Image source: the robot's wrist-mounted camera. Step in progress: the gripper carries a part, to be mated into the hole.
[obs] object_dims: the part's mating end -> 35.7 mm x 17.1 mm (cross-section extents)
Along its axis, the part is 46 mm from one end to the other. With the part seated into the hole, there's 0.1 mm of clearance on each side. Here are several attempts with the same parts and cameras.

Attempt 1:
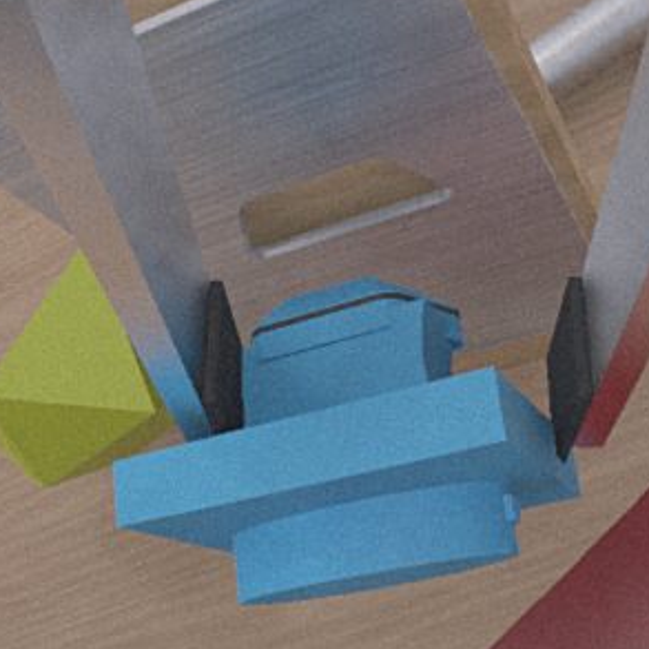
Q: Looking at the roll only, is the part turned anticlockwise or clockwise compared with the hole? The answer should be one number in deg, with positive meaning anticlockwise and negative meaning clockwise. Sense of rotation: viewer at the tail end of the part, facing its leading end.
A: 0
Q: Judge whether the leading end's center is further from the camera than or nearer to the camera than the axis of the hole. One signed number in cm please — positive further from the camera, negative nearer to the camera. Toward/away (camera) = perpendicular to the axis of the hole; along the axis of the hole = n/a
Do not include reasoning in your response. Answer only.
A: 0.33
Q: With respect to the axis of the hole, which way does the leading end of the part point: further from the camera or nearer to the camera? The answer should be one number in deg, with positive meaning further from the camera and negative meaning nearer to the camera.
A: -3
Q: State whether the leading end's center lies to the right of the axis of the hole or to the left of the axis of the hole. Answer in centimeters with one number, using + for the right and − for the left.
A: -0.10

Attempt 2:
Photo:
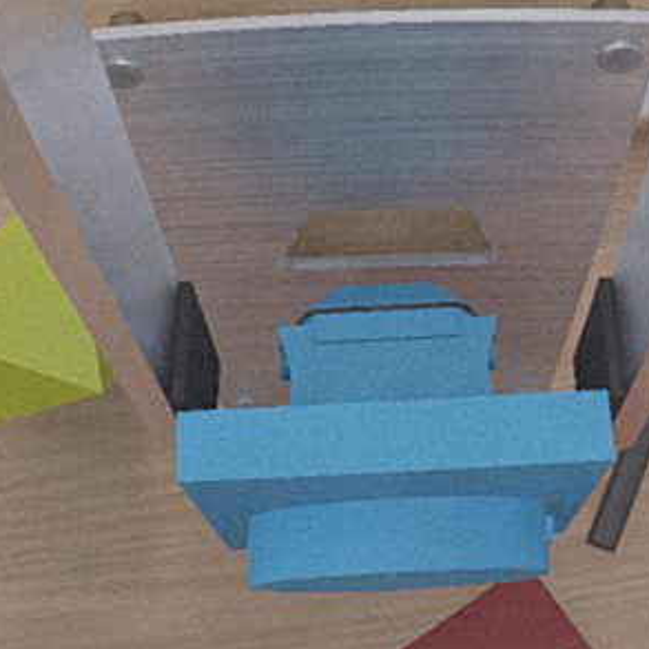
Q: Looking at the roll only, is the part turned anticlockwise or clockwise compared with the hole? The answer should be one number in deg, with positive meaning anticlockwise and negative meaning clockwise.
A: 0
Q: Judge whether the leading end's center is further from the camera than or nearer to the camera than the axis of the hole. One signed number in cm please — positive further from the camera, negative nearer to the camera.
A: 0.19
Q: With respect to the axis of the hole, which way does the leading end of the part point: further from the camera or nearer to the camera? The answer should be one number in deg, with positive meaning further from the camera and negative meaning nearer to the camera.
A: -2
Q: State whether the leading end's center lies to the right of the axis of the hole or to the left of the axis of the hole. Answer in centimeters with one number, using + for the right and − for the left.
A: -0.09

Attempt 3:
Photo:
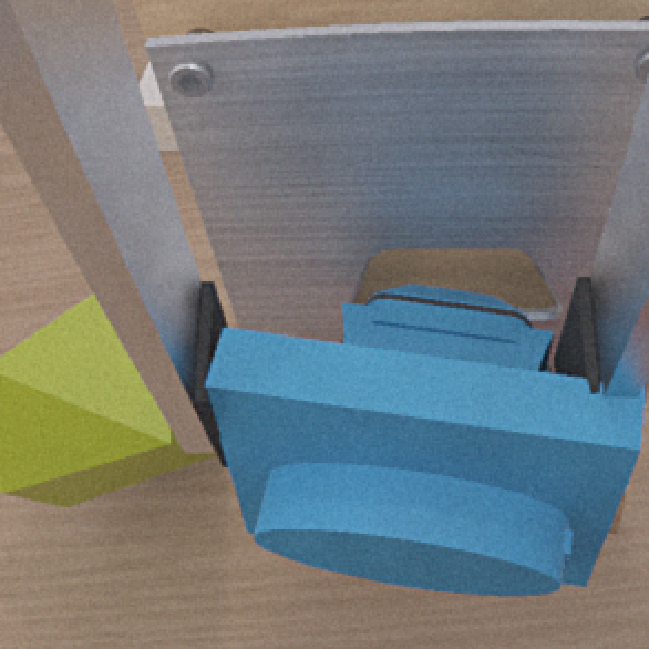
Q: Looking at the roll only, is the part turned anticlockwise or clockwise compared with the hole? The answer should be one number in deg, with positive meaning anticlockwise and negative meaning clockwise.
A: -5
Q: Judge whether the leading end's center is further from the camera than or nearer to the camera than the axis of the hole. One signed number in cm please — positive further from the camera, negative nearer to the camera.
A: 0.01
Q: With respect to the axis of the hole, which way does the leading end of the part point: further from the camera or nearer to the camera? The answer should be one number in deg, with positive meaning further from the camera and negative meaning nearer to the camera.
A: 0
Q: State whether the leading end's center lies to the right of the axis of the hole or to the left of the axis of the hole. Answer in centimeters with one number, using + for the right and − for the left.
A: 0.00

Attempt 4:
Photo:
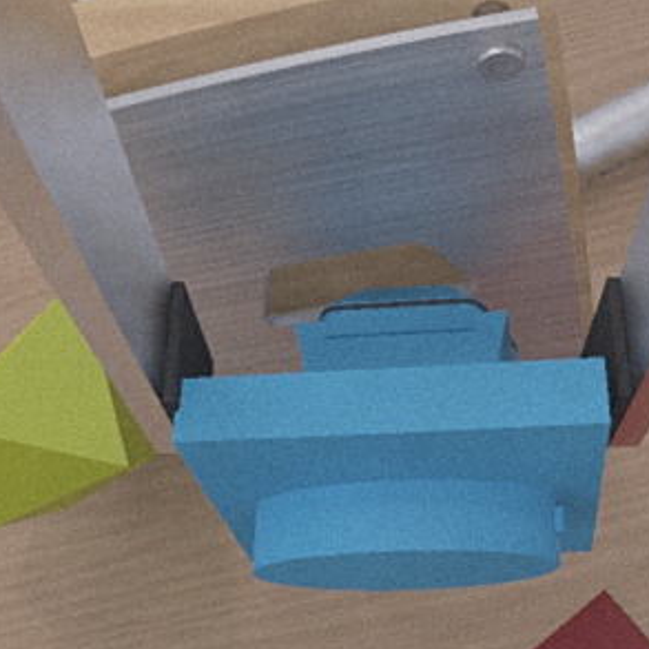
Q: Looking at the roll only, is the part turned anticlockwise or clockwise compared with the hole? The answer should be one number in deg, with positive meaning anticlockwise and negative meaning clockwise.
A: -6
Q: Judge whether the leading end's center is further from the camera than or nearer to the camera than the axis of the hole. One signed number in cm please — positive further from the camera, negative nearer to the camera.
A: 0.30
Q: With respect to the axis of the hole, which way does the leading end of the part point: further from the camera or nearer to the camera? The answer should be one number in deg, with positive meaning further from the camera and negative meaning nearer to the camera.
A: 5
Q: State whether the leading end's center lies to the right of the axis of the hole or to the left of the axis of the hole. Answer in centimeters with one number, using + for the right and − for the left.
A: 0.75

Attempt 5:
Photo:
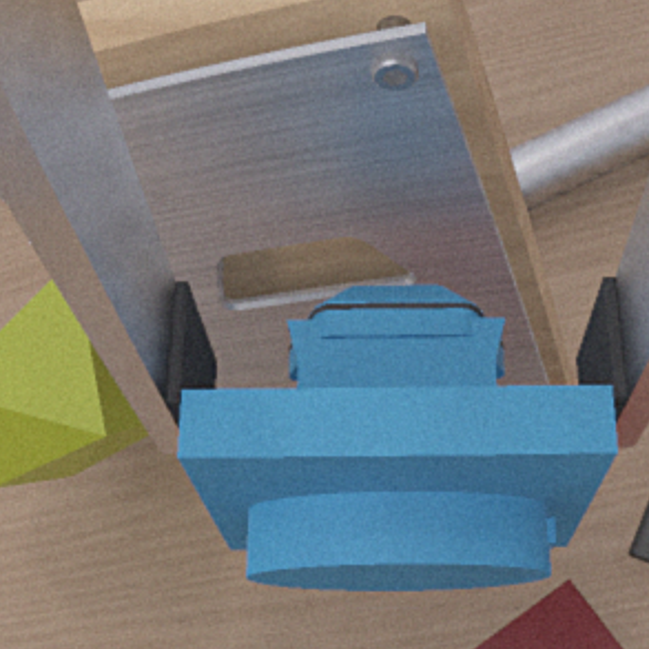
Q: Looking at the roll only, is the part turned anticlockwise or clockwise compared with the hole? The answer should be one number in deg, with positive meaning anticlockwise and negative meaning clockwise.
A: -15
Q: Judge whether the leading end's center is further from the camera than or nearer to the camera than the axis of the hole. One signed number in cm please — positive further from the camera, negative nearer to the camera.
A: -1.07
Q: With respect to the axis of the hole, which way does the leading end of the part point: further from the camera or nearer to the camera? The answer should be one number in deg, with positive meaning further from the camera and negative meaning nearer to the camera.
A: -1
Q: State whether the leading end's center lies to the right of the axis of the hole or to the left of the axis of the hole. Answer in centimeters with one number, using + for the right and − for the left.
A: 1.58

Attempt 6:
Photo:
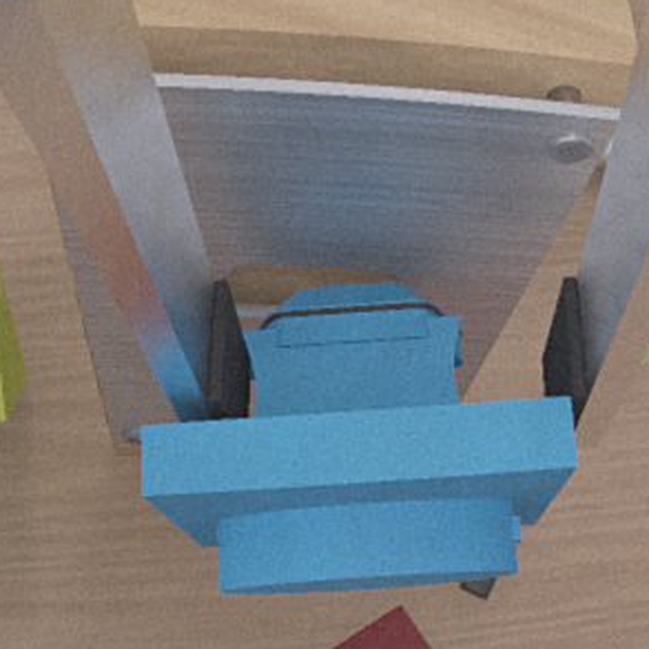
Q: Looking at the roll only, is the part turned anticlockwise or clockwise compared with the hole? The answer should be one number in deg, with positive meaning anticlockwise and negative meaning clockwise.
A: 9
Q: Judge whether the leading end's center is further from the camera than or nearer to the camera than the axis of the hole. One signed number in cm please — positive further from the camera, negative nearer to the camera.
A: -0.46
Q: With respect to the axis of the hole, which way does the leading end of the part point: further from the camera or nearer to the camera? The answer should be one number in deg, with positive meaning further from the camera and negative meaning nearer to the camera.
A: -5
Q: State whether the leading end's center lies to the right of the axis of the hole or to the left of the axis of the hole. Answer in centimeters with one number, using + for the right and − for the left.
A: 0.65

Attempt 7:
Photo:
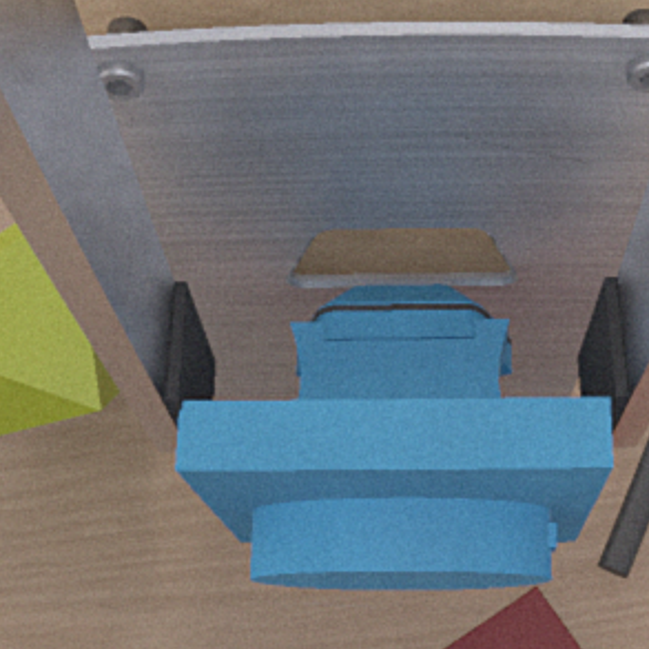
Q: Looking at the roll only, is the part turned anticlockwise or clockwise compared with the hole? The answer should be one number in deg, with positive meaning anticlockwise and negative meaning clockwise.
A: 3
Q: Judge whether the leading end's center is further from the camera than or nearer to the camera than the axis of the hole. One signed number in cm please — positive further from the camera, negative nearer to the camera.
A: 0.82
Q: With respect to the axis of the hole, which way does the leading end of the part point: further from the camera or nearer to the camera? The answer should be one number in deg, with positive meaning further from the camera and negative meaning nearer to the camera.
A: -1
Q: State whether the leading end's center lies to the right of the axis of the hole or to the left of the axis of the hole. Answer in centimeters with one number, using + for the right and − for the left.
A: -0.01

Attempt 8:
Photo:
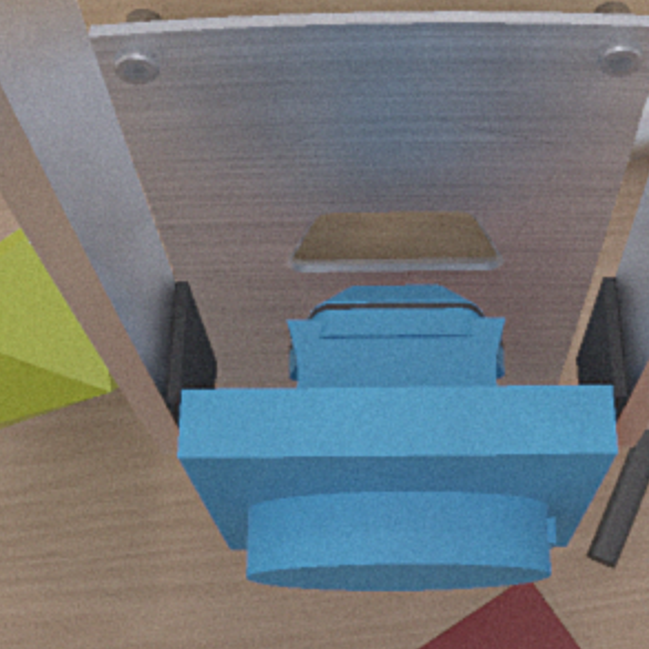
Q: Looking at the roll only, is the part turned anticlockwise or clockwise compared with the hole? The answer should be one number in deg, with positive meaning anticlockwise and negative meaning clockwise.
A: 0
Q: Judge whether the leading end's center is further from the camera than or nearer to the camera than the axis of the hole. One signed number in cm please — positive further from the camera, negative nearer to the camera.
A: 0.00
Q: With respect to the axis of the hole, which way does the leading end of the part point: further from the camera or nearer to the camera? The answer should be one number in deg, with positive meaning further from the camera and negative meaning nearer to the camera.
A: 0
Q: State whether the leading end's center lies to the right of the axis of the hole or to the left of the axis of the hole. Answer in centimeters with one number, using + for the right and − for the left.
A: 0.00
